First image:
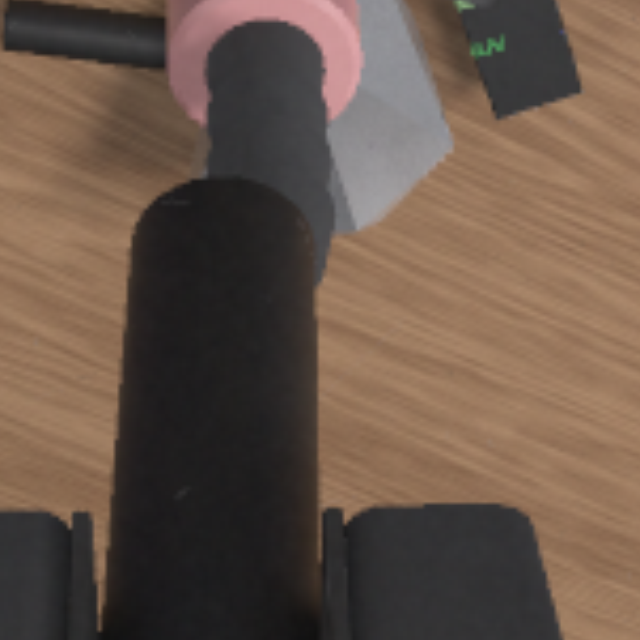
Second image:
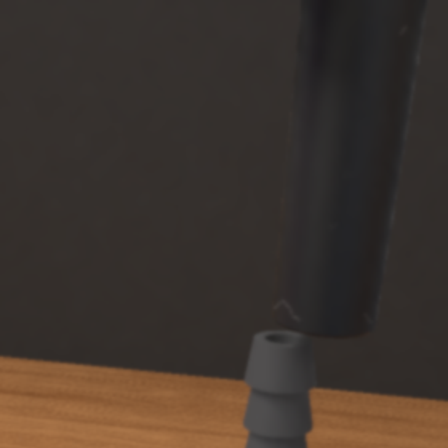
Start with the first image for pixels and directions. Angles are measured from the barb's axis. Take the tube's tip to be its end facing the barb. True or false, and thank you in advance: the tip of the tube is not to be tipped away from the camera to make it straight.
True

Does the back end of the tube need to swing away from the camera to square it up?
Yes

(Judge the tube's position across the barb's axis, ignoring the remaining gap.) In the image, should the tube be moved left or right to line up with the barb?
Right

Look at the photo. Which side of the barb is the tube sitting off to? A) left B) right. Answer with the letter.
A

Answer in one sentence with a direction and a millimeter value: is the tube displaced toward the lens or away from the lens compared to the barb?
It is displaced 3.8 mm toward the lens.

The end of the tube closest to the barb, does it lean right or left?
It leans right.

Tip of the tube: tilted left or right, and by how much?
Right by 2°
